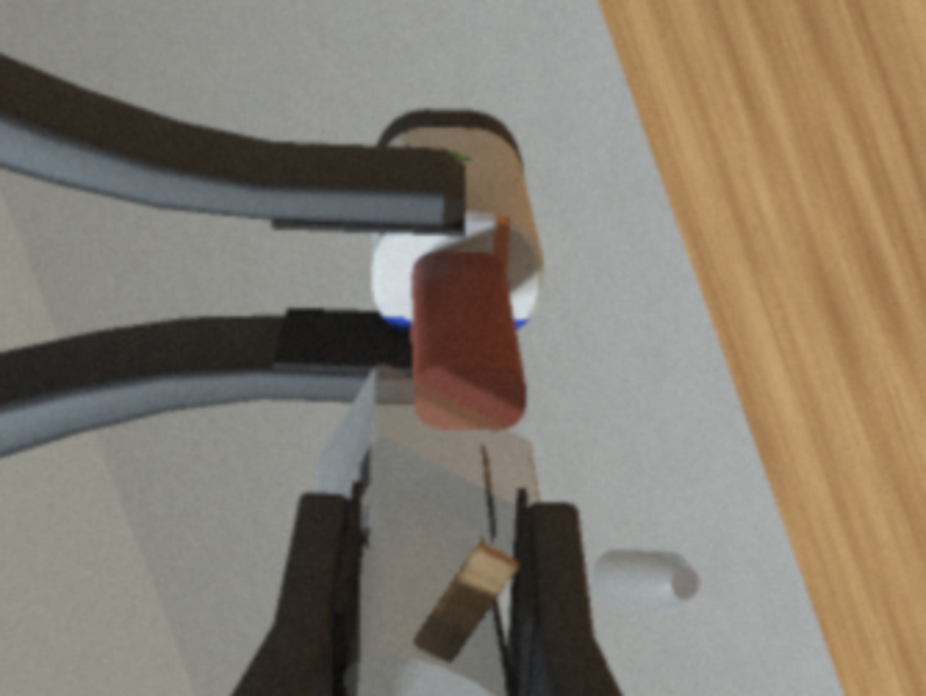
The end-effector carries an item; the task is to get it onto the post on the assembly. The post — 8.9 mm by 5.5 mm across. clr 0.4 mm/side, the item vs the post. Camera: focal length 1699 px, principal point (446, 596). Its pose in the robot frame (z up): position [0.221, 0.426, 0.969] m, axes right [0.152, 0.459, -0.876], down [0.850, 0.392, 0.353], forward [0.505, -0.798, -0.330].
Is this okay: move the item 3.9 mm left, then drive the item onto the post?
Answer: Not yet. That move goes the wrong way. Turn the item 28° counterclockwise, as seen from its back end. Move the item 3.9 mm right. Then slide it straight on.

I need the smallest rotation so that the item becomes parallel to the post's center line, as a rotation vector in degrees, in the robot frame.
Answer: [0, 0, 0]

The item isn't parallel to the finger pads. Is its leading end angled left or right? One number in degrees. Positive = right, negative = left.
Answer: -3

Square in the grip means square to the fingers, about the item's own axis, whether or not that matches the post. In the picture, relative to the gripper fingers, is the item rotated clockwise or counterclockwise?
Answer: It's rotated clockwise.

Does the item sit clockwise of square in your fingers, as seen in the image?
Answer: Yes
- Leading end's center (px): (424, 453)
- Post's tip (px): (470, 398)
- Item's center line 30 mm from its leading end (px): (433, 677)
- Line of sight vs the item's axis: 26°
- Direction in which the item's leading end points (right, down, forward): [-0.03, -0.51, 0.86]
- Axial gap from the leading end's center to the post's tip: 10.2 mm
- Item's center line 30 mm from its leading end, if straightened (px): (433, 677)
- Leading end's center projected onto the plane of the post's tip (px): (421, 397)
